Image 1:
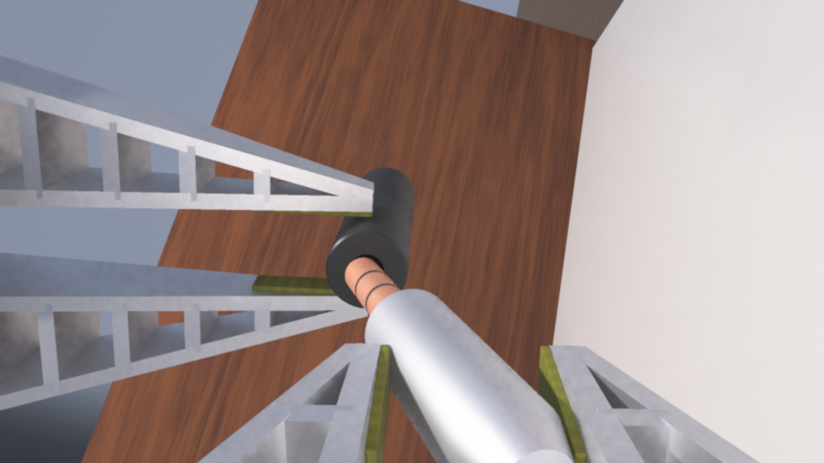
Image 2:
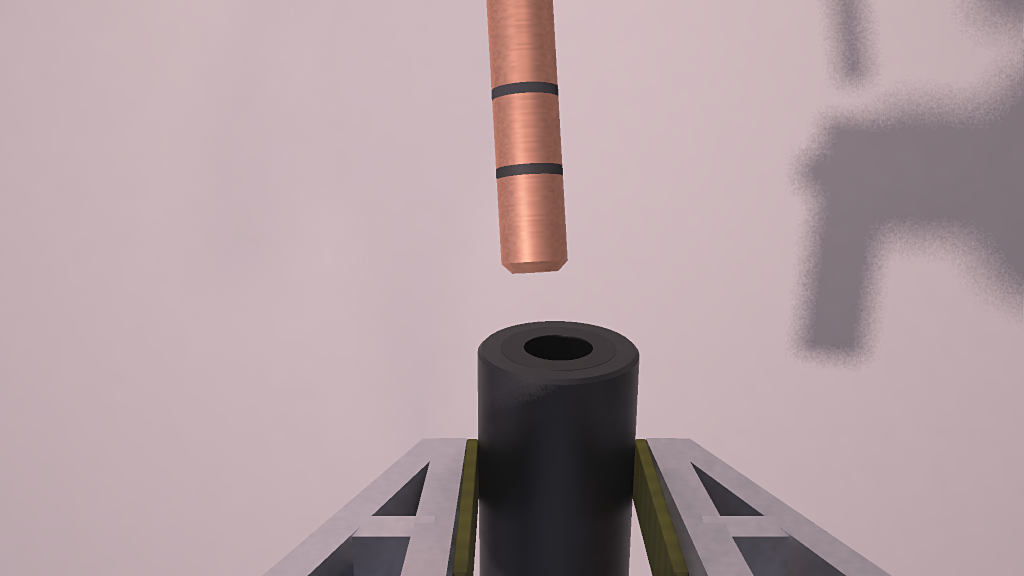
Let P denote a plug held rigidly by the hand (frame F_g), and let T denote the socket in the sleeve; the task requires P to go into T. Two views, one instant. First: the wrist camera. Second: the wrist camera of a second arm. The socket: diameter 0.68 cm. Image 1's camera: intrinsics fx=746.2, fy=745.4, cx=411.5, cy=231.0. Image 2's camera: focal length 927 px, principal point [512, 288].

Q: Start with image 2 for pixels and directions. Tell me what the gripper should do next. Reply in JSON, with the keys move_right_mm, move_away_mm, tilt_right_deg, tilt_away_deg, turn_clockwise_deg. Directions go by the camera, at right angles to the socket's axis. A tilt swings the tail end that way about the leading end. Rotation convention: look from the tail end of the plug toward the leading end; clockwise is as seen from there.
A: {"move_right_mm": 2.3, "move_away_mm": 0.5, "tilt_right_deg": 4, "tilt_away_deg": -18, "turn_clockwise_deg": 0}
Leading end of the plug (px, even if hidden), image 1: [361, 273]
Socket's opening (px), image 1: [366, 271]
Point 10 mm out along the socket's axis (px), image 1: [361, 289]
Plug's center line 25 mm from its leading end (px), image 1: [399, 320]
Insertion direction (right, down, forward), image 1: [0.03, -0.28, 0.96]
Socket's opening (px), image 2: [558, 347]
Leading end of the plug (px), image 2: [535, 272]
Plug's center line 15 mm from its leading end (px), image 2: [526, 115]
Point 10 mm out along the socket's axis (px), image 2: [560, 250]
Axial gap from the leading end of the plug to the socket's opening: 7.9 mm
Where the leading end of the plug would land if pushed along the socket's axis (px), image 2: [534, 349]
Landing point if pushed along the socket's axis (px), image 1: [364, 259]
